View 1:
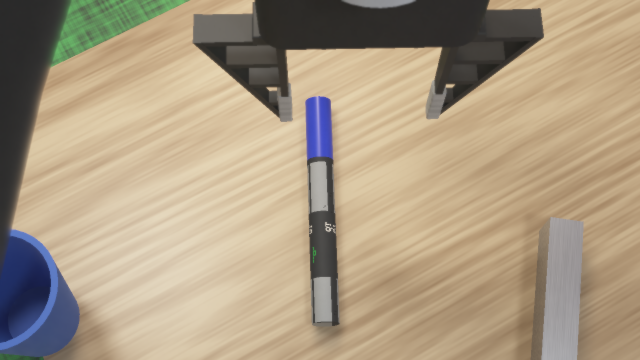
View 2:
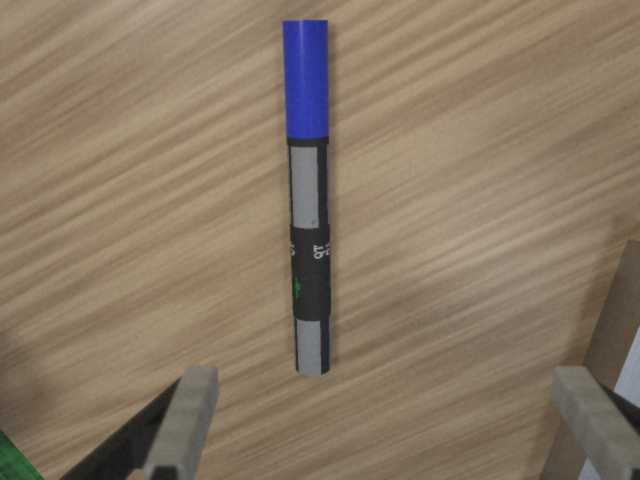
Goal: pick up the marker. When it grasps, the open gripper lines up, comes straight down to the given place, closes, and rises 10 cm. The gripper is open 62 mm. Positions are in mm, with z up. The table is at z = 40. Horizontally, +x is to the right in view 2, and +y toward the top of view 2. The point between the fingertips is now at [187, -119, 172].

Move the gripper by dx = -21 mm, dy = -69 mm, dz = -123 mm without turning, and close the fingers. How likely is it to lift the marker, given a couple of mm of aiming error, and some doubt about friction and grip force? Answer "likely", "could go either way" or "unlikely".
could go either way

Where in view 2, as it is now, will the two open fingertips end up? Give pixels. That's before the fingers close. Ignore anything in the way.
[230, 355] and [375, 355]

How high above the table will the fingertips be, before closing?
10 mm

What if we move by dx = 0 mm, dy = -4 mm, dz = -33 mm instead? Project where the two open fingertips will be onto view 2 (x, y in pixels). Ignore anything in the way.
[243, 317] and [499, 318]
